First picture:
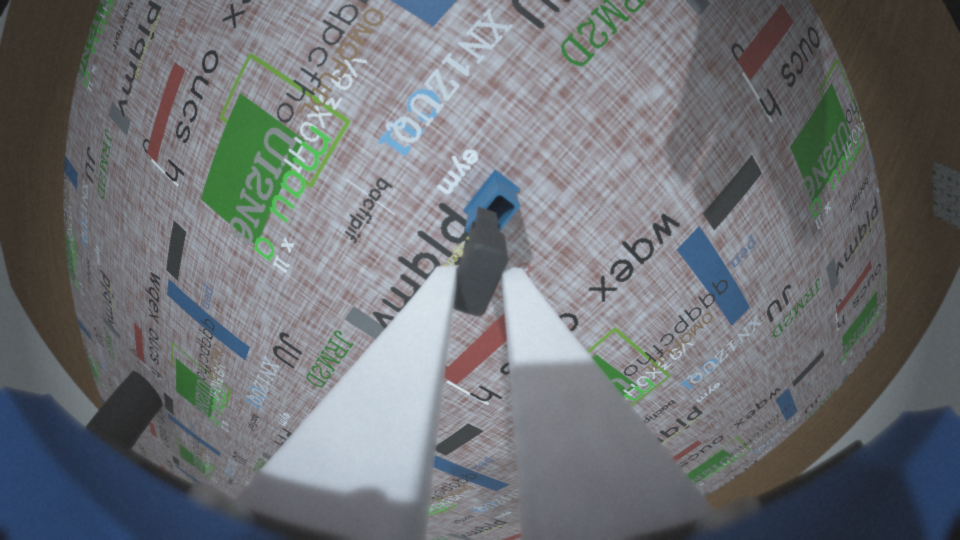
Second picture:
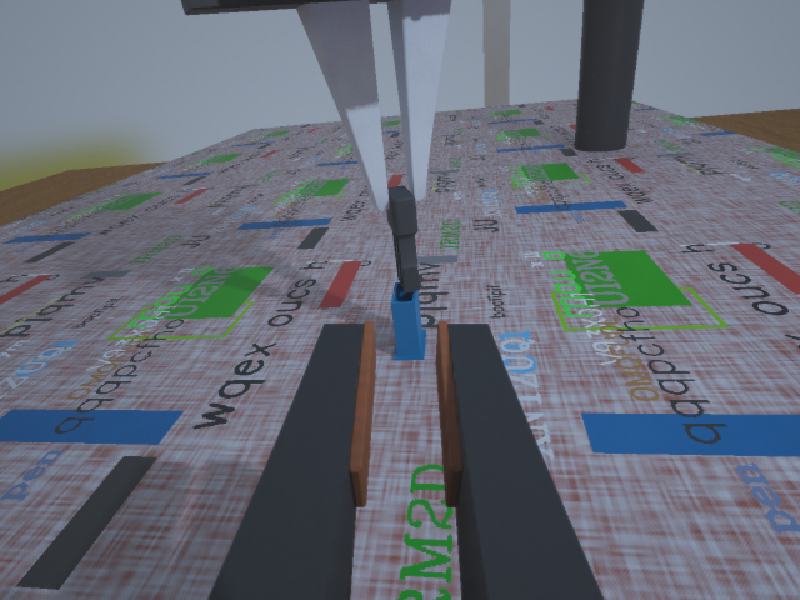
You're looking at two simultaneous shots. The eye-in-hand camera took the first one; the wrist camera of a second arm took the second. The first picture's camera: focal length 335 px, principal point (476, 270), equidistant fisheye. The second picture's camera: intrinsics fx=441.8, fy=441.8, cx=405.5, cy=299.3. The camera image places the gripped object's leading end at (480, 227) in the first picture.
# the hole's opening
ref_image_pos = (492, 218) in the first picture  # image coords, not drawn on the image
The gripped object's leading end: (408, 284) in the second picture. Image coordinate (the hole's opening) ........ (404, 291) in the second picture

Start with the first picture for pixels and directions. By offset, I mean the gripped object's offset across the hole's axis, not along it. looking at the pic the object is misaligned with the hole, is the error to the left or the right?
to the left
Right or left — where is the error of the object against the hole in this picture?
Left
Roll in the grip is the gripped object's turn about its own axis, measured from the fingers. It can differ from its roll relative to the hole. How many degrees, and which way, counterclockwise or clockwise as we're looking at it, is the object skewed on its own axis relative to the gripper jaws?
19 degrees clockwise
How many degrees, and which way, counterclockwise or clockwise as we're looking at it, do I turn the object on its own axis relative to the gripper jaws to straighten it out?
19 degrees counterclockwise
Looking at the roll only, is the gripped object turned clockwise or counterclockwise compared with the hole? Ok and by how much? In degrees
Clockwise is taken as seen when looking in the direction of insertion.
counterclockwise, 17 deg
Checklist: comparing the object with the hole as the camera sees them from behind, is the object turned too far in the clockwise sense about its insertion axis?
No
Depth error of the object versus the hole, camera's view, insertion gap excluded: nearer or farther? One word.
farther
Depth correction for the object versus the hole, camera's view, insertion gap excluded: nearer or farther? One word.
nearer
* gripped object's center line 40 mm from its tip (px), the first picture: (478, 273)
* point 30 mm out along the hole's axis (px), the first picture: (494, 247)
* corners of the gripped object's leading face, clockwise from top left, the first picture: (478, 206), (496, 213), (482, 248), (464, 242)
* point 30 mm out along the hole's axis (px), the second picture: (397, 233)
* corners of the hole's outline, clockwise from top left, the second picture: (397, 283), (414, 282), (412, 301), (393, 302)
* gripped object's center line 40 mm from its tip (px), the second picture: (400, 205)
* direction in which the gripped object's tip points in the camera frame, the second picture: [0.10, 0.87, 0.48]
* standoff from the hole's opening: 1 mm
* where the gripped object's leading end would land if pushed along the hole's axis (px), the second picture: (408, 286)
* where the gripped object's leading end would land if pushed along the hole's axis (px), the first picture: (480, 227)
